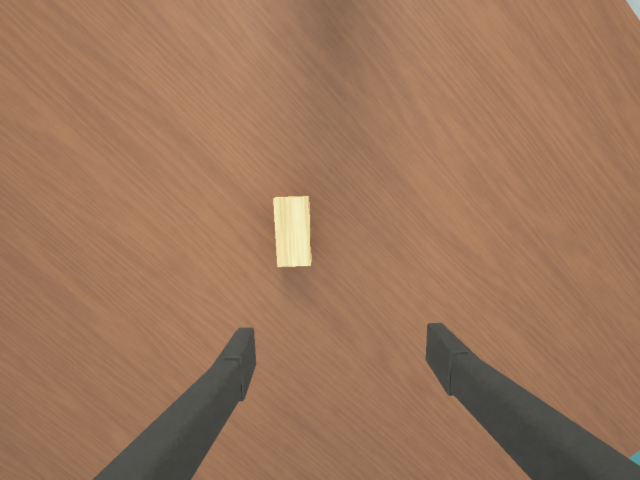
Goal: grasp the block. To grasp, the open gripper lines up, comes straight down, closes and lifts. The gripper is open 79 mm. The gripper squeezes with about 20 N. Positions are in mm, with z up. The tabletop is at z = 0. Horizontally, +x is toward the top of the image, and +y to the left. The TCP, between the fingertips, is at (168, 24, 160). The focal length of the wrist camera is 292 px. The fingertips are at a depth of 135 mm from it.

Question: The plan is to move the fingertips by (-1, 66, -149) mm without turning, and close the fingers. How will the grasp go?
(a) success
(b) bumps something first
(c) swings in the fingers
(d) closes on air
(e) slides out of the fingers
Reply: b

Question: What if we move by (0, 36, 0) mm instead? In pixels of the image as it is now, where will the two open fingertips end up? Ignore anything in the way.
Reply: (177, 346) and (349, 342)

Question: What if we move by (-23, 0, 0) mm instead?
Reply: (257, 391) and (422, 386)
